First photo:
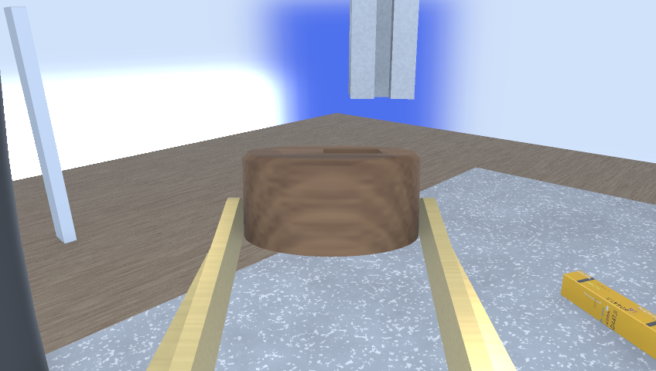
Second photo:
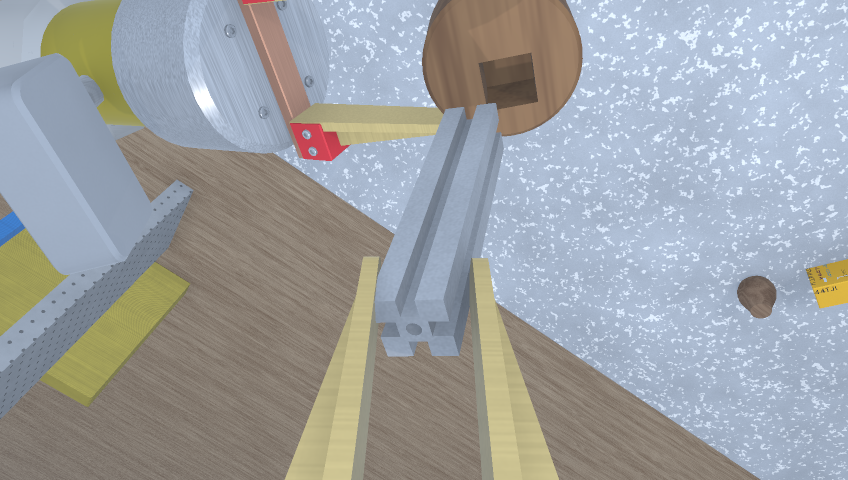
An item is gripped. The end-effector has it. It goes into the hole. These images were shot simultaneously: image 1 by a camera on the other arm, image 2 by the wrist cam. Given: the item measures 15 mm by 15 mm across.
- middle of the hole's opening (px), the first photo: (351, 150)
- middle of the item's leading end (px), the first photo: (379, 95)
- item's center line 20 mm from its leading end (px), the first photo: (382, 11)
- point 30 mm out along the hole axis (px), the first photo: (352, 40)
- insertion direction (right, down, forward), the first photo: [0.00, 0.99, 0.15]
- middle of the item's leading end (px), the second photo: (475, 129)
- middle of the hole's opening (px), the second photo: (508, 82)
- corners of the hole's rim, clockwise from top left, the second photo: (478, 63), (531, 52), (538, 101), (487, 111)
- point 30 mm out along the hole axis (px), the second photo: (512, 124)
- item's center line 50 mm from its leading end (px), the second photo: (445, 227)
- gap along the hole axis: 15 mm
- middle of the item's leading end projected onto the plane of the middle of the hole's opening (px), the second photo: (475, 108)
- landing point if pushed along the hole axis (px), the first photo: (378, 154)
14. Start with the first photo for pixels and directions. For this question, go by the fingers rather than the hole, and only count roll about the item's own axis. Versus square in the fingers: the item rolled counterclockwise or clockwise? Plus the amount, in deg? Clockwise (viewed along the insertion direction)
counterclockwise, 14°
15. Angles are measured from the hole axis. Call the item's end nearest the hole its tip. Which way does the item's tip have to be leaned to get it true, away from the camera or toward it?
Toward
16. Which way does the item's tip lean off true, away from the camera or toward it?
Away
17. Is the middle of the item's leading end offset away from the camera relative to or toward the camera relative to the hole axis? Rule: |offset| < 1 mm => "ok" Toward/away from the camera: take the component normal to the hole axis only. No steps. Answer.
toward
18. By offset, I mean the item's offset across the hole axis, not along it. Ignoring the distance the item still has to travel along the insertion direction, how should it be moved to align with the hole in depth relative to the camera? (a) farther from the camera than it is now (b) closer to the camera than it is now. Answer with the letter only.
a
